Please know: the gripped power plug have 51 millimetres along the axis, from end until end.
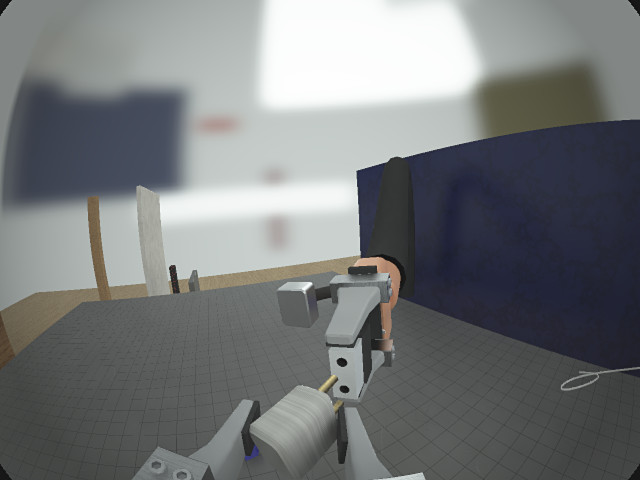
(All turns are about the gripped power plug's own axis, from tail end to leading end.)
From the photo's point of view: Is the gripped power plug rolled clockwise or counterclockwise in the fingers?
Counterclockwise
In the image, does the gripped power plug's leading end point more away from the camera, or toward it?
Away
